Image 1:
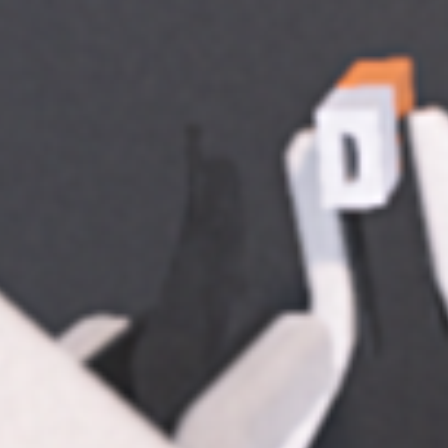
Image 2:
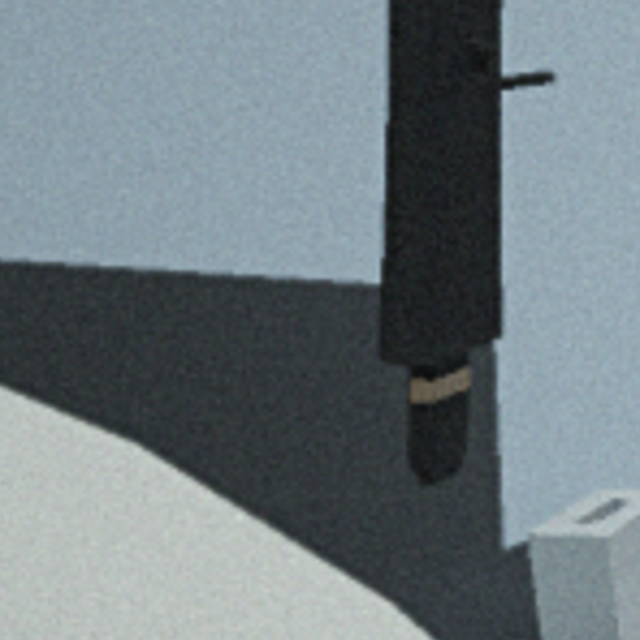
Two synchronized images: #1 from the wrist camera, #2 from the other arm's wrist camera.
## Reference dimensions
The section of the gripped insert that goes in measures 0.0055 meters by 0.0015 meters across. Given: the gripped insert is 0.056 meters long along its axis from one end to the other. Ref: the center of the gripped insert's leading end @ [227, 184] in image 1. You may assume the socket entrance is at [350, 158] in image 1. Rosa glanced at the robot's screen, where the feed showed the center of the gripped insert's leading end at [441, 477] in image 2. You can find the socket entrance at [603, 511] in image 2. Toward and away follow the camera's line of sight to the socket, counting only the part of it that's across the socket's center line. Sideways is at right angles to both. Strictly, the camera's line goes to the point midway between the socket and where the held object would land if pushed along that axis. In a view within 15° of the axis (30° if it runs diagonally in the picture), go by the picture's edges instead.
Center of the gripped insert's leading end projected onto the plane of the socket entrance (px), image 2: [446, 512]
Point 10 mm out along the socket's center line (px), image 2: [587, 381]
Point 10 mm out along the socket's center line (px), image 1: [333, 185]

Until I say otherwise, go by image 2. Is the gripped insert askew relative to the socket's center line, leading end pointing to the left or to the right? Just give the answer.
Left

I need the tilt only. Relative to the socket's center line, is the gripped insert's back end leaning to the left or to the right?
Right
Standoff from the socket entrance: 2.7 mm
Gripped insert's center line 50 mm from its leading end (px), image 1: [180, 374]

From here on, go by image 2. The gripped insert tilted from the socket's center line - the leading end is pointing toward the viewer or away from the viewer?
Away

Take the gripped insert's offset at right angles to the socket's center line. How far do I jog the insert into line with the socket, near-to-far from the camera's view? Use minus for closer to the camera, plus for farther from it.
-5.4 mm

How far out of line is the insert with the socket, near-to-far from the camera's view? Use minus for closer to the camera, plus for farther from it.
+5.4 mm
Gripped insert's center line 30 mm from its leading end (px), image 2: [446, 71]
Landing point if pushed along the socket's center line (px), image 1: [233, 177]
